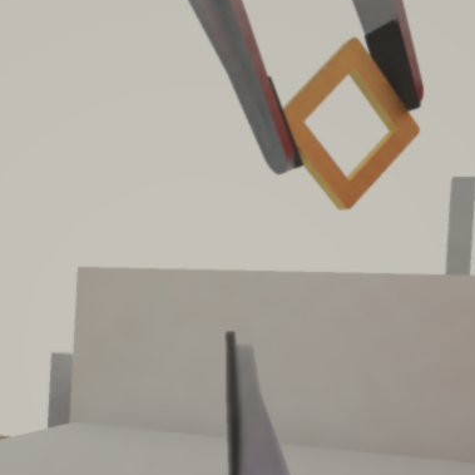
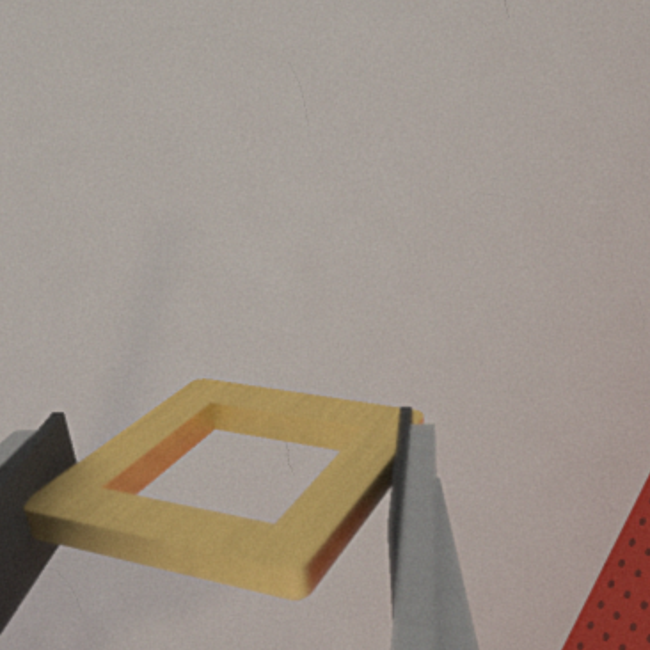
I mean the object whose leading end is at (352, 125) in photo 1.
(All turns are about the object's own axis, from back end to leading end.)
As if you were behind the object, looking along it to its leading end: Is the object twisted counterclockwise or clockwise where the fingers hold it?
Clockwise

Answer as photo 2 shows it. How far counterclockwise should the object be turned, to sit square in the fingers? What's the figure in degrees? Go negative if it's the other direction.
19

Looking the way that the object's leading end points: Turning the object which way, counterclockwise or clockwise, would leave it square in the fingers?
Counterclockwise

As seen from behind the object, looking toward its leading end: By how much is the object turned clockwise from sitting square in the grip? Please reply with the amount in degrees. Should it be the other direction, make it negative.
19

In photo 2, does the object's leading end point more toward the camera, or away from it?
Away
